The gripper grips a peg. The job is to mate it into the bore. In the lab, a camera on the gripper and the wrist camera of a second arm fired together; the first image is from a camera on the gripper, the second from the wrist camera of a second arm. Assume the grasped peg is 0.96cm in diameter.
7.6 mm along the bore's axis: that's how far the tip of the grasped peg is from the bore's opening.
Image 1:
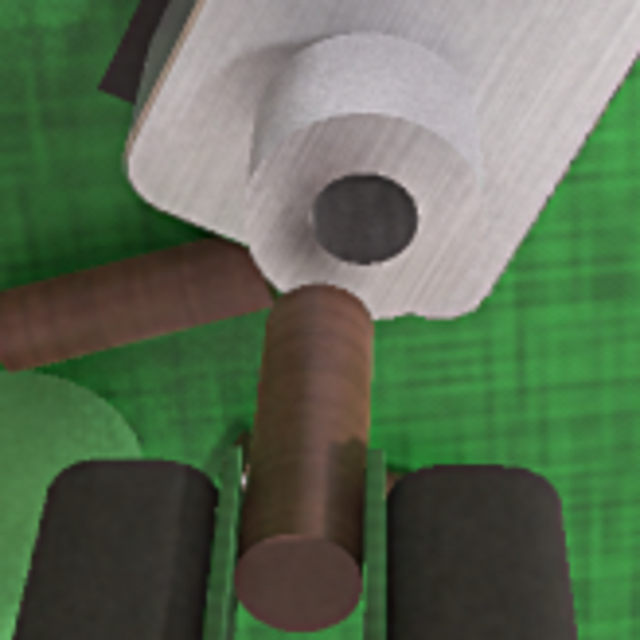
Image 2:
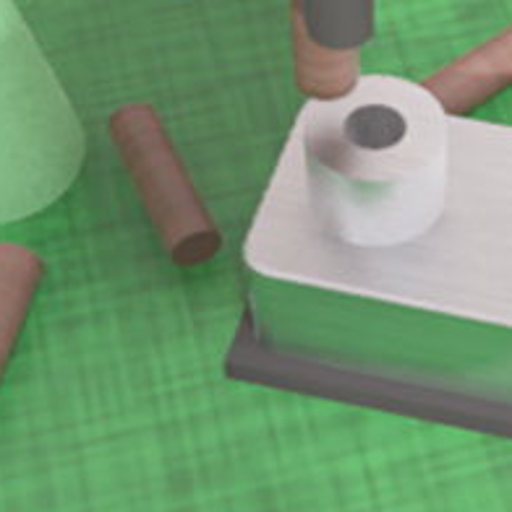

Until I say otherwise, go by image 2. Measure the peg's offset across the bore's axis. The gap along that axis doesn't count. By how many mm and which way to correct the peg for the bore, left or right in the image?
7 mm right

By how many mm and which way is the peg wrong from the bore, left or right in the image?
7 mm left

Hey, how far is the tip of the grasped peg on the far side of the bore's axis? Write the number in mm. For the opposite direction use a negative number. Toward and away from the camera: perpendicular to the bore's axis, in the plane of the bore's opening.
3

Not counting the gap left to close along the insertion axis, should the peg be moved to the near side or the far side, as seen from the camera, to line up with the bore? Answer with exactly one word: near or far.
near

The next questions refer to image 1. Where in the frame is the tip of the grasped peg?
[320, 328]

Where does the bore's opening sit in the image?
[364, 219]

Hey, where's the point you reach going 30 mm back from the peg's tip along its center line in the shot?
[299, 566]

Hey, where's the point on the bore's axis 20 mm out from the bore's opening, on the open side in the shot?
[362, 352]

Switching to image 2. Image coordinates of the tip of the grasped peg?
[326, 78]

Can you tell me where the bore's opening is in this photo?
[375, 126]

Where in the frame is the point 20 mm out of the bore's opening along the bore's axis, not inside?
[373, 29]

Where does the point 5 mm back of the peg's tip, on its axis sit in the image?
[325, 54]

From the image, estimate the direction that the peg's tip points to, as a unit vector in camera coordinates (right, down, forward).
[-0.05, 0.60, 0.80]

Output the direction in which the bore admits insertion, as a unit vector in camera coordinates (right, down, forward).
[-0.05, 0.58, 0.81]

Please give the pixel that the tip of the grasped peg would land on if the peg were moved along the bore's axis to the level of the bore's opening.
[328, 114]

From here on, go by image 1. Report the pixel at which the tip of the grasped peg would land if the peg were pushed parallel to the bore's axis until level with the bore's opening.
[322, 279]
